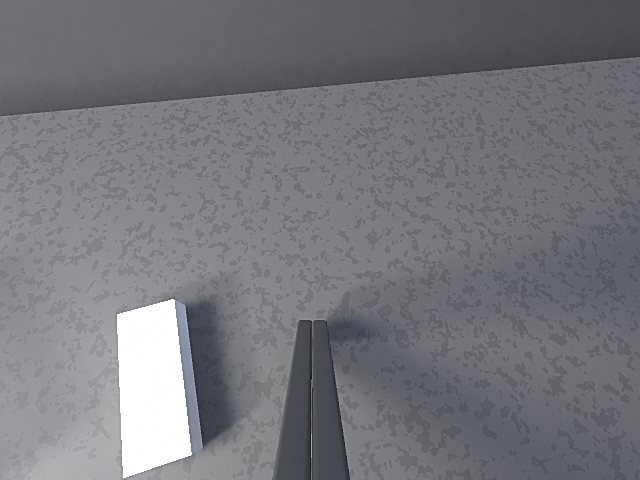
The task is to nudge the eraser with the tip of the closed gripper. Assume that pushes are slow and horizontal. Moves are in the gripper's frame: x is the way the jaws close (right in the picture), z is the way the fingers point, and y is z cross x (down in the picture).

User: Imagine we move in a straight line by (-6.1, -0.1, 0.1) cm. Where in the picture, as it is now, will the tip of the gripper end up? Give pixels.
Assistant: (159, 327)

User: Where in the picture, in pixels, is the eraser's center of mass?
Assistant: (158, 379)

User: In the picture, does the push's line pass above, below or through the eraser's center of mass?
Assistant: Above it

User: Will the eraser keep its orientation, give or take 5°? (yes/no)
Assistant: no

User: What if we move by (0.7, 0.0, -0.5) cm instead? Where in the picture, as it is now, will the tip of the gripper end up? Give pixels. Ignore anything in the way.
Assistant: (331, 340)
